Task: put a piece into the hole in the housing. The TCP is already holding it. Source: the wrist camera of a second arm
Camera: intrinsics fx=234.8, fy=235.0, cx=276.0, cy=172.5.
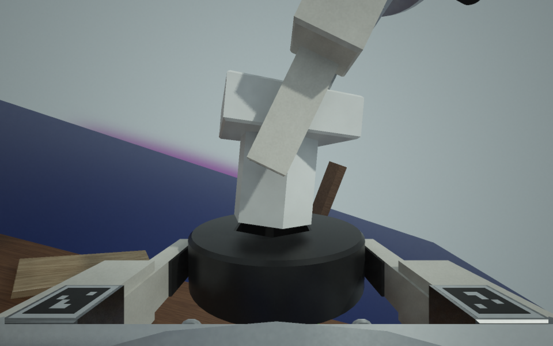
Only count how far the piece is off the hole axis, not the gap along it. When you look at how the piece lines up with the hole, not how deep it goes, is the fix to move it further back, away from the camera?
Yes

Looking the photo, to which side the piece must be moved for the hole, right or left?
Right

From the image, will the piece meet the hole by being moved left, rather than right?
No

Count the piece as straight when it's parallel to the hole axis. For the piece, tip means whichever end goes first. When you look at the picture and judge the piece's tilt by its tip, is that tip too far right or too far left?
The tip is too far left.

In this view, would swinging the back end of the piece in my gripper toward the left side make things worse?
No

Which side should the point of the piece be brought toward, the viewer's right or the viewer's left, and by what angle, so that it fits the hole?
The viewer's right, 5°

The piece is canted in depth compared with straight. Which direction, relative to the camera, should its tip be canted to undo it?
Away from the camera

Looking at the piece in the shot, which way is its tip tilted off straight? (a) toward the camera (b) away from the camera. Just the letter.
a

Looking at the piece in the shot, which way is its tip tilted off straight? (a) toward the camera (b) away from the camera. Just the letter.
a
